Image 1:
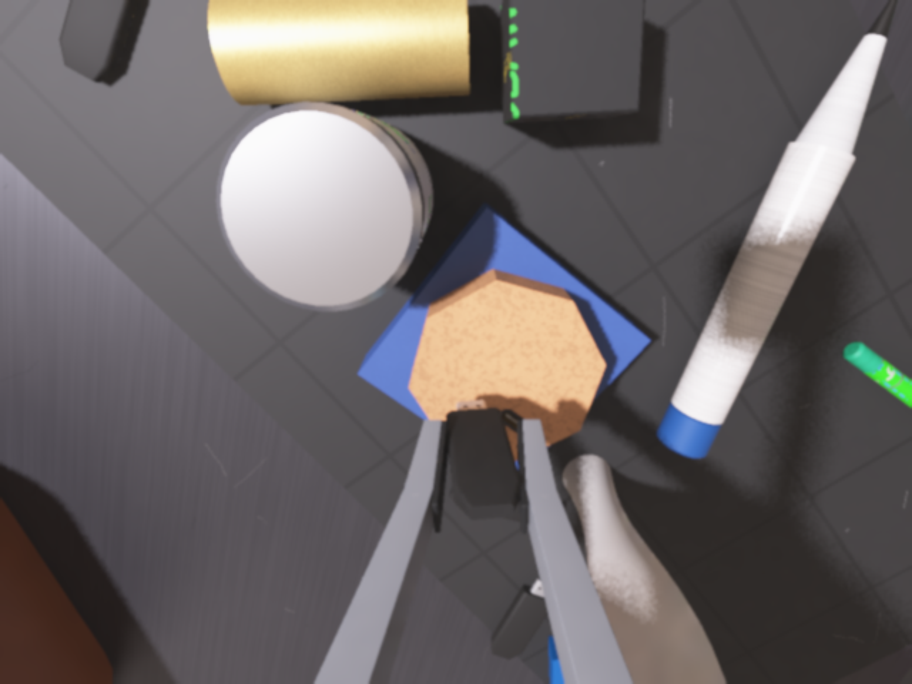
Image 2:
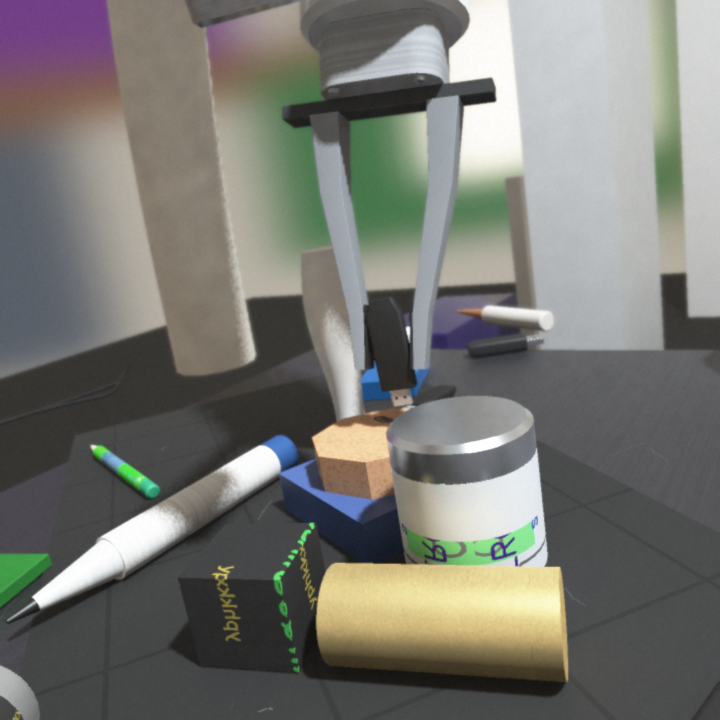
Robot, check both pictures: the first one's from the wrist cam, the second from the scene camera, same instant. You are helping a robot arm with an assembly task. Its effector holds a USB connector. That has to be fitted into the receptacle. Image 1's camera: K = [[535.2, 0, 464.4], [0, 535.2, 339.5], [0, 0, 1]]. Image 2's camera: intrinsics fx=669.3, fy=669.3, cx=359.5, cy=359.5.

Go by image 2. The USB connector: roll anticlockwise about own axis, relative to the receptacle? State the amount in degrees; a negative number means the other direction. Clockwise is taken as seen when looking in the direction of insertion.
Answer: 40
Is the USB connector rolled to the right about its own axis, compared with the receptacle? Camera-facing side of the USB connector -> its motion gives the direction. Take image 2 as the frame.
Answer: Yes
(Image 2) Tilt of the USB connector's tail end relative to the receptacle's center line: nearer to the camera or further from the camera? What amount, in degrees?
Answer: Further, 5°
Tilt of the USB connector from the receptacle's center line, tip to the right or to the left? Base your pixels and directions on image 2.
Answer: Right
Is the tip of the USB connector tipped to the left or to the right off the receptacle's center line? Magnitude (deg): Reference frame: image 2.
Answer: Right, 3°
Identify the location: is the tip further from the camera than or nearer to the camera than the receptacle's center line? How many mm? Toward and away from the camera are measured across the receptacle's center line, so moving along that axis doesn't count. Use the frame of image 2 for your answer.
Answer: Nearer, 15 mm
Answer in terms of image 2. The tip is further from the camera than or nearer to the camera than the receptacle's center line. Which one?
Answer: Nearer
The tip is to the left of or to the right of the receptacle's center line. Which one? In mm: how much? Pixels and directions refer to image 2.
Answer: Right, 9 mm
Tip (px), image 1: [470, 404]
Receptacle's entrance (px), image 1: [514, 421]
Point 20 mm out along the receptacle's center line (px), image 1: [521, 457]
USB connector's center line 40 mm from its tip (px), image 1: [488, 498]
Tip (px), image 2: [403, 404]
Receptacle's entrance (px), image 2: [383, 419]
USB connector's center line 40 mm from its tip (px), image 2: [383, 309]
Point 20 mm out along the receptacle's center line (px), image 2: [376, 375]
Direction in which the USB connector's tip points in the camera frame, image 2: [0.21, 0.96, 0.16]
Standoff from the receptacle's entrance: 10 mm
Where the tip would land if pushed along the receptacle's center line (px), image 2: [406, 428]
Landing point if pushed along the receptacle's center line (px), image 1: [470, 388]
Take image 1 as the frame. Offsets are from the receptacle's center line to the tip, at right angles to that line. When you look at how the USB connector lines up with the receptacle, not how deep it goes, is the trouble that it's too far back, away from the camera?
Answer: No
